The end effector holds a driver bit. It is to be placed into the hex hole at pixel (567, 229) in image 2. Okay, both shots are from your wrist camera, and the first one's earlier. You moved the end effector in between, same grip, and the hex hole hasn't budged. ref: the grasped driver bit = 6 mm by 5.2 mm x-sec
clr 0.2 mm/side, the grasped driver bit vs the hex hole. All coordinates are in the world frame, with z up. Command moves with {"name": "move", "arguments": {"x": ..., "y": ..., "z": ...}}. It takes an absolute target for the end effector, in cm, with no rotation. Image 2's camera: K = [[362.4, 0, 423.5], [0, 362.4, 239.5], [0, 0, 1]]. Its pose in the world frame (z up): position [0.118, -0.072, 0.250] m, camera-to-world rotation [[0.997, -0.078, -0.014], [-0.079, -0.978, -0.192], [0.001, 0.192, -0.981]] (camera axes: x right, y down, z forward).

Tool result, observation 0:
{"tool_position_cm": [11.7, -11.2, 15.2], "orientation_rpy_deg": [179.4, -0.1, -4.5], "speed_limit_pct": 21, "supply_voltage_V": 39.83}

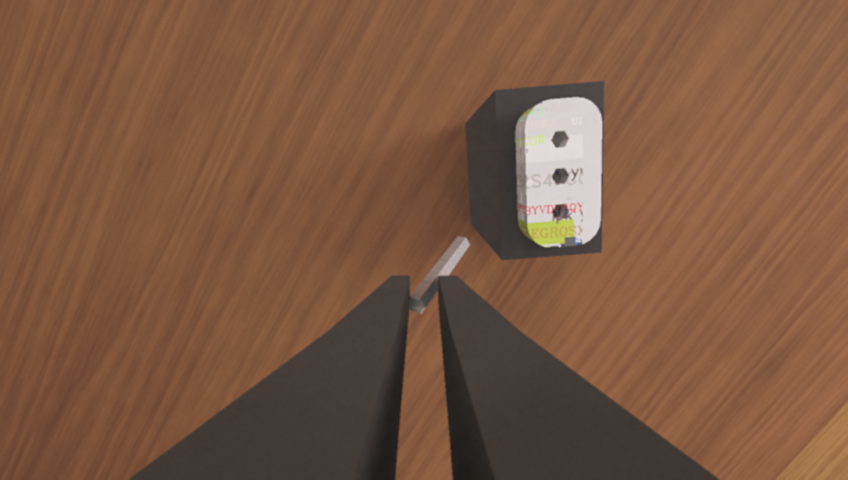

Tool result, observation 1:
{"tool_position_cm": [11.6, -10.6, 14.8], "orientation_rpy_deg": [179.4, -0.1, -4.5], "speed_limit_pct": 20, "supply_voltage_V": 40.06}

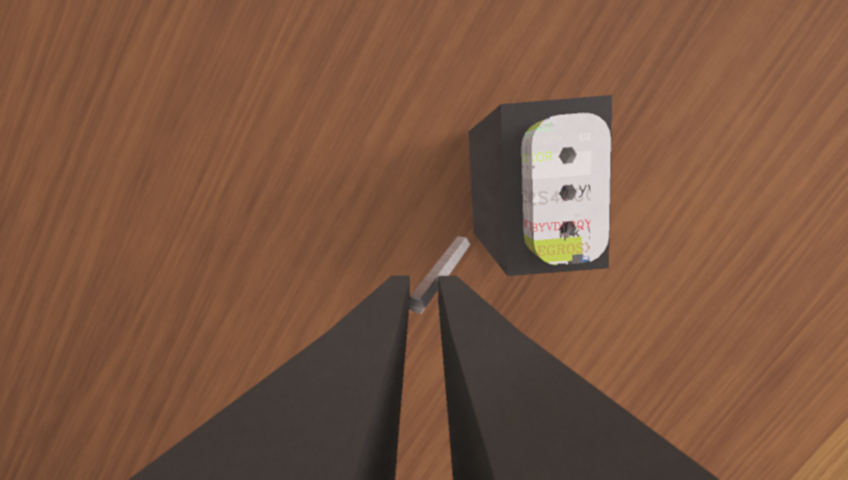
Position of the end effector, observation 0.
[11.7, -11.2, 15.2]

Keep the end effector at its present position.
{"name": "move", "arguments": {"x": 11.6, "y": -10.6, "z": 14.8}}

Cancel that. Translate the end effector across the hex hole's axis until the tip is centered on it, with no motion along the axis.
{"name": "move", "arguments": {"x": 15.5, "y": -10.4, "z": 14.8}}
